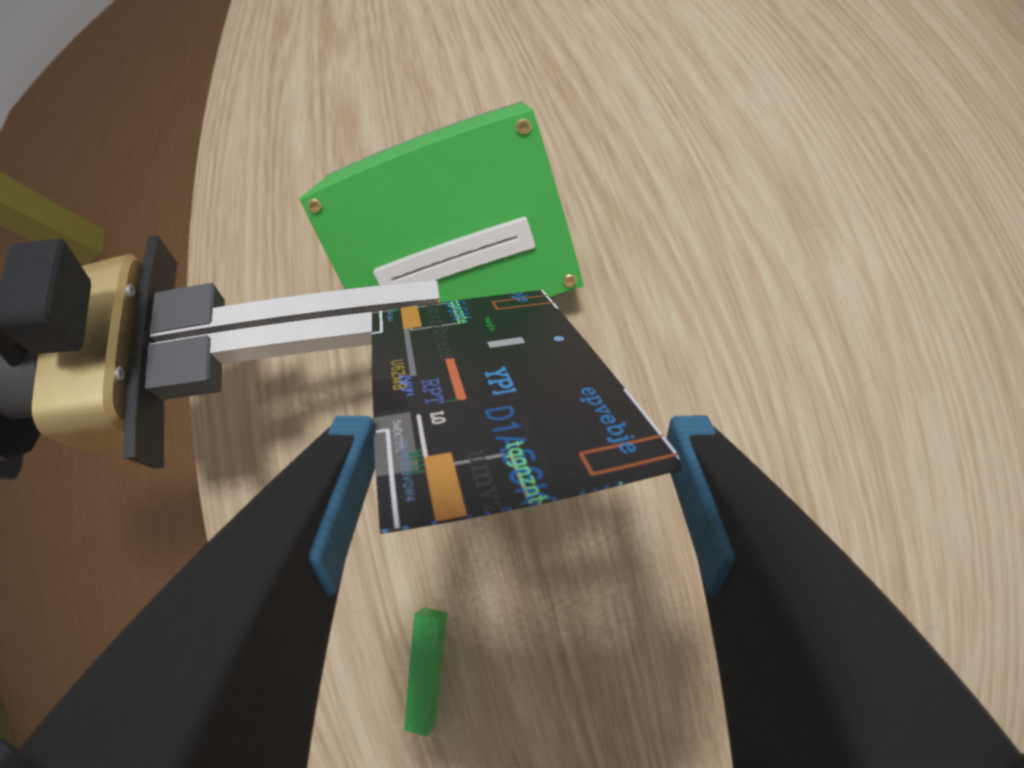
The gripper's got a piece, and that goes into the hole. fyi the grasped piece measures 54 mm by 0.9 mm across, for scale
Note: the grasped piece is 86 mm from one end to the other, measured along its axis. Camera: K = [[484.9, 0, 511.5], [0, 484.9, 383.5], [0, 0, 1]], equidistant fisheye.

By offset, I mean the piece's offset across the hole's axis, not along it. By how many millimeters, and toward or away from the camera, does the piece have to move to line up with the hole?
5.8 mm away from the camera.

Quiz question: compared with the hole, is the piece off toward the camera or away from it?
Toward it

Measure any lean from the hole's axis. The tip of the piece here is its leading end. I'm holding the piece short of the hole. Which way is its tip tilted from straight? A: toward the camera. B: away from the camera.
B

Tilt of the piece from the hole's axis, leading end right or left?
Left

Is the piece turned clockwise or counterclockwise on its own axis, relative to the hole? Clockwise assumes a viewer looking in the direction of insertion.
Clockwise

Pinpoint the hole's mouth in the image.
[452, 258]

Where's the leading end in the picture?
[458, 300]

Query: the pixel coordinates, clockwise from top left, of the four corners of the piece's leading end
[375, 311], [538, 289], [538, 292], [376, 314]

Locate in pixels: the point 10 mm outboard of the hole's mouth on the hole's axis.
[451, 268]

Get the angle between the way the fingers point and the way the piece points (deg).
16

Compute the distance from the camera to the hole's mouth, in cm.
19.8 cm

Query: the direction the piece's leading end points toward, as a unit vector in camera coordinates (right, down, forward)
[-0.25, -0.52, 0.81]

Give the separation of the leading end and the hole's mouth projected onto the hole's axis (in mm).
49.4

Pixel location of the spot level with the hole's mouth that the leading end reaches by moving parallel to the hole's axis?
[461, 245]

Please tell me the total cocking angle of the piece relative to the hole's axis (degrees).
11
